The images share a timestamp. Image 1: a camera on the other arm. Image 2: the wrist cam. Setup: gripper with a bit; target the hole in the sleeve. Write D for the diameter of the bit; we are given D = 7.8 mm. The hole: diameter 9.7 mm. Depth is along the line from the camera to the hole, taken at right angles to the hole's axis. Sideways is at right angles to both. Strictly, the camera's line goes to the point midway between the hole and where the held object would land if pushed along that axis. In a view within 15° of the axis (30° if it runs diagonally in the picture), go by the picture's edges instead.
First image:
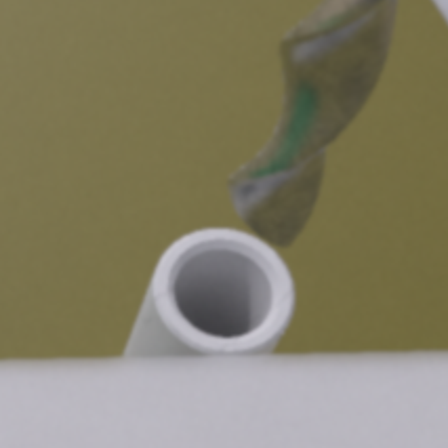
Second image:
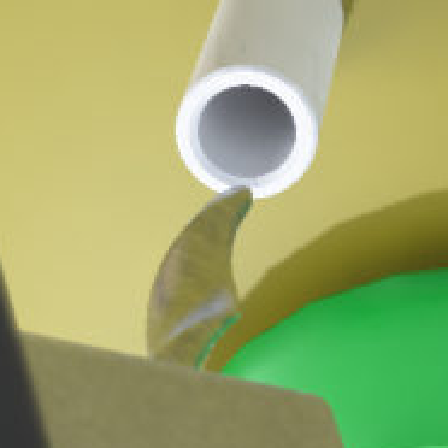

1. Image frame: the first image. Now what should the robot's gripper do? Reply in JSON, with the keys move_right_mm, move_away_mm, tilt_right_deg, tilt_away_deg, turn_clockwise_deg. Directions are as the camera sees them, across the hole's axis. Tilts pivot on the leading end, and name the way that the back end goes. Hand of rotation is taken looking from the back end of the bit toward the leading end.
{"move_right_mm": 0.0, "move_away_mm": -0.1, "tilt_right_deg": 1, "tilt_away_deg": 0, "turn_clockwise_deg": 0}
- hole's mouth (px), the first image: (224, 289)
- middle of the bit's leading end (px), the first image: (261, 214)
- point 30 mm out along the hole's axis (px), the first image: (307, 118)
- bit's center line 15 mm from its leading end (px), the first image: (303, 119)
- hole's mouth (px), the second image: (245, 136)
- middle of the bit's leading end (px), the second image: (220, 215)
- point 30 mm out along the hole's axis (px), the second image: (192, 314)
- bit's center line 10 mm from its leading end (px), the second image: (202, 280)
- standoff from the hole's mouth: 14.7 mm
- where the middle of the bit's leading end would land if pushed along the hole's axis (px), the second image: (244, 135)
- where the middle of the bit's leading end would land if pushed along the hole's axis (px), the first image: (225, 289)
